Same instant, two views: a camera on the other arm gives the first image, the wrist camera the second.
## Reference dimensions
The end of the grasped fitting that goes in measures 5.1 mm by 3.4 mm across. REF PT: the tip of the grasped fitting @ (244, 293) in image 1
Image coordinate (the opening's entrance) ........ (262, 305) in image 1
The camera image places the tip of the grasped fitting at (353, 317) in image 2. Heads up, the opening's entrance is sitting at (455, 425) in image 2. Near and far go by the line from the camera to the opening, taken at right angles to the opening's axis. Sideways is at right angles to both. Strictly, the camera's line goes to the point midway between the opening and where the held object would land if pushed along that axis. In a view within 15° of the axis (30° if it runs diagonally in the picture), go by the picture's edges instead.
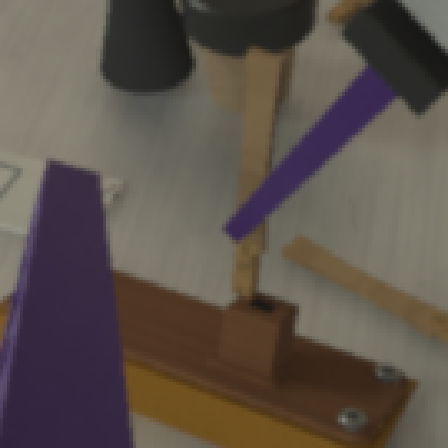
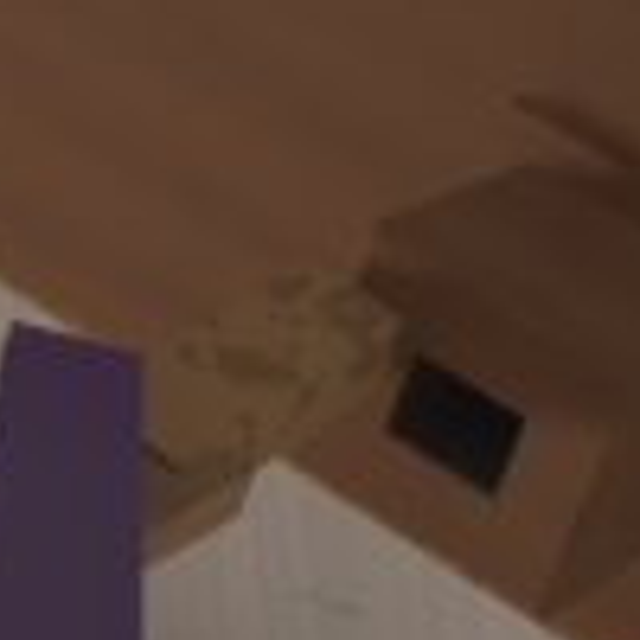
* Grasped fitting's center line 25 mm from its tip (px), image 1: (252, 204)
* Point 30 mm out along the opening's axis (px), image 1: (281, 189)
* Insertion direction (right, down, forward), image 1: [-0.12, 0.85, 0.52]
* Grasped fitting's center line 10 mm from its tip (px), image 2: (214, 405)
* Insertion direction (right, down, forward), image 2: [0.46, -0.26, 0.85]
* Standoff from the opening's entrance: 0.4 mm
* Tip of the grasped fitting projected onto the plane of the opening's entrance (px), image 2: (358, 315)
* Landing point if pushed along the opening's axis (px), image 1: (243, 294)
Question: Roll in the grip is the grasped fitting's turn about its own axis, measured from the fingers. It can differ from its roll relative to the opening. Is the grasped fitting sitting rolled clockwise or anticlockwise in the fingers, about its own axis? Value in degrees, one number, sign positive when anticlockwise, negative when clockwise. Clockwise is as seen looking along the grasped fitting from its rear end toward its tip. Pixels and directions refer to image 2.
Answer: 0
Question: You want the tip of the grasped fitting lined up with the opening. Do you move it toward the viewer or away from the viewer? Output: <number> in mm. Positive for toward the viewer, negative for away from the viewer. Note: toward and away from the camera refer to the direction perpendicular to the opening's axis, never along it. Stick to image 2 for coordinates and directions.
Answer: +2.0
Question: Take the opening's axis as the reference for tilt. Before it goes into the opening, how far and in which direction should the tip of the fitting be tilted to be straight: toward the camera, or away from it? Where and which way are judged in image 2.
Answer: 6° away from the camera
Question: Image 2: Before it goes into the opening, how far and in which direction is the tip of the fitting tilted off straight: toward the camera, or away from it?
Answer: 6° toward the camera
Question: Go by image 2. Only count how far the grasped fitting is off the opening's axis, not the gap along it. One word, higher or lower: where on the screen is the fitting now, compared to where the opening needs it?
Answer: higher
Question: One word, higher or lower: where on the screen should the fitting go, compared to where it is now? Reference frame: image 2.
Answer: lower
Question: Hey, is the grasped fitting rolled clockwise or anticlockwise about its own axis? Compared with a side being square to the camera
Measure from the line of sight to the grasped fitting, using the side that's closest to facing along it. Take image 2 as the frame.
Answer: Anticlockwise
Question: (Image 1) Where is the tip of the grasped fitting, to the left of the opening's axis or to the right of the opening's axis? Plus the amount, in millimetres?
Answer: Left, 4.8 mm
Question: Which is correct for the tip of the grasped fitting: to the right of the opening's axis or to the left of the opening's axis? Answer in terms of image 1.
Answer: Left
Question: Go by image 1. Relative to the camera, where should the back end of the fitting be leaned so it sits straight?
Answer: Away from the camera
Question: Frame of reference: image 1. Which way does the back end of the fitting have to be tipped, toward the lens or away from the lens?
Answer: Away from the lens
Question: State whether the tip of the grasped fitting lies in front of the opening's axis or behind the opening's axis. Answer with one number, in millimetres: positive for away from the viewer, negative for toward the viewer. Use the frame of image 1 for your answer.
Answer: +4.0
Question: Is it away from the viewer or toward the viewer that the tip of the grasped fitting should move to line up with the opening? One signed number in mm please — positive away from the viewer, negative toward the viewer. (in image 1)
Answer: -4.0
